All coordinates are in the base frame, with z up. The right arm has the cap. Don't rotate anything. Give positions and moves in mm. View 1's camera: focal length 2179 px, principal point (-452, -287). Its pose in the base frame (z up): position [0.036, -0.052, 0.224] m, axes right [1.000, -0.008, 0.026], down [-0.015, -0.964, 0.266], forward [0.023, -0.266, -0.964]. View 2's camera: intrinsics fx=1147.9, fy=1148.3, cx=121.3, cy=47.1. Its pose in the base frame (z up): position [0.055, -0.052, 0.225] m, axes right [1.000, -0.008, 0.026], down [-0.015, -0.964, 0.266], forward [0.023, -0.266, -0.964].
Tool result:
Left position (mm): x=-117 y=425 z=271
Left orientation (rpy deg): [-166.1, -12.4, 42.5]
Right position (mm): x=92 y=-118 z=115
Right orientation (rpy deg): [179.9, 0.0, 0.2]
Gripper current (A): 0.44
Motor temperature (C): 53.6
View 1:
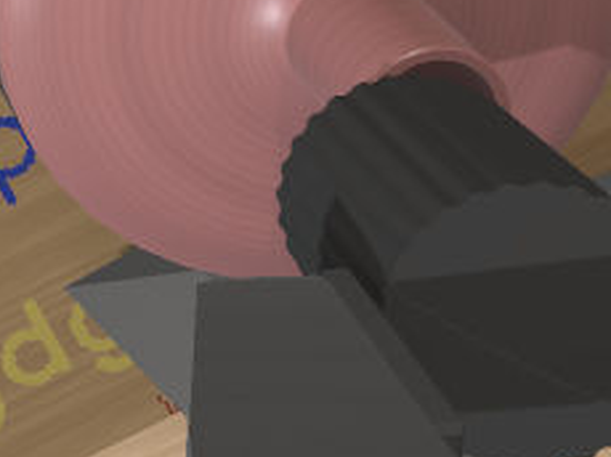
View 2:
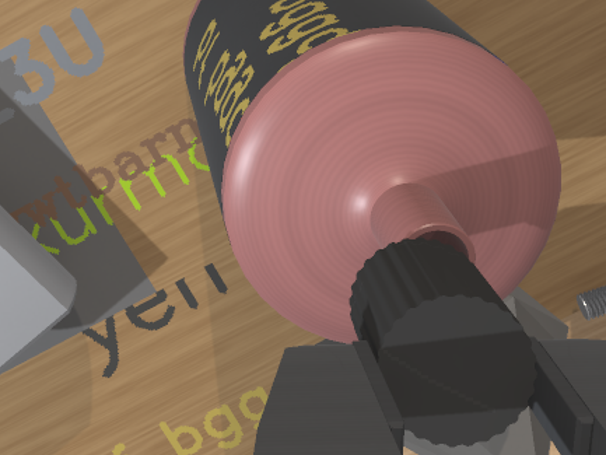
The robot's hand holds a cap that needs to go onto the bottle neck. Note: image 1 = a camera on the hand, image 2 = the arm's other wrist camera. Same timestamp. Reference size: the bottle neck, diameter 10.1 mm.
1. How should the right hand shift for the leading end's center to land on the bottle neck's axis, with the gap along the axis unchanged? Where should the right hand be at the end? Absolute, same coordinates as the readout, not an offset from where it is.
x=95 y=-115 z=115
